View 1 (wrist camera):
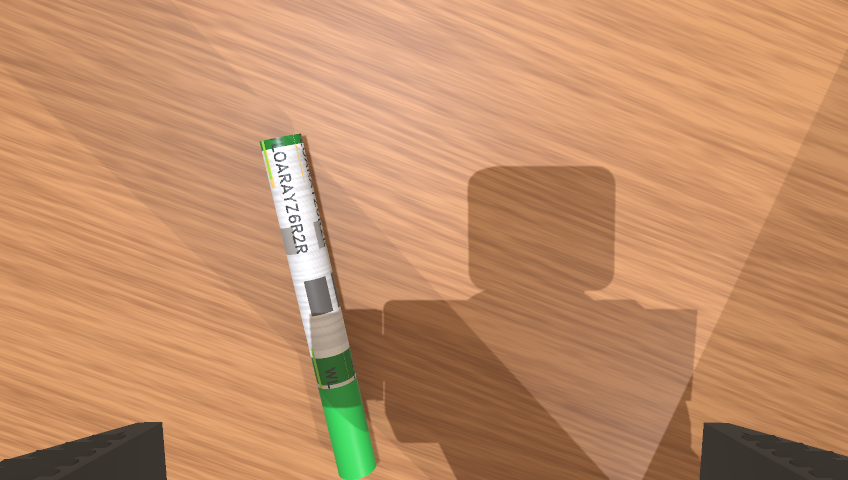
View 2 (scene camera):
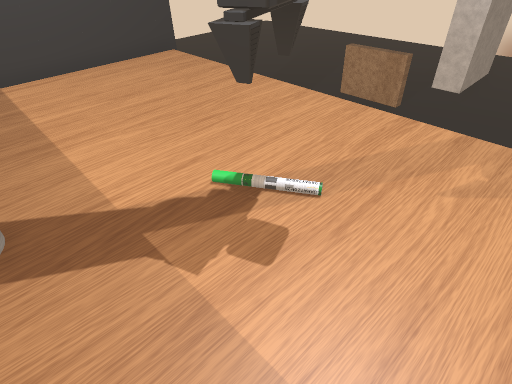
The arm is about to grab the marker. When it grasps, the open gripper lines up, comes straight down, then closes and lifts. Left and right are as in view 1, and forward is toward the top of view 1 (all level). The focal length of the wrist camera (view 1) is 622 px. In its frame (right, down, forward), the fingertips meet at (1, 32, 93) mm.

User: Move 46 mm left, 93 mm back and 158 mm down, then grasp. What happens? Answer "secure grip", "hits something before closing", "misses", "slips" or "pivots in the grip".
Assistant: secure grip
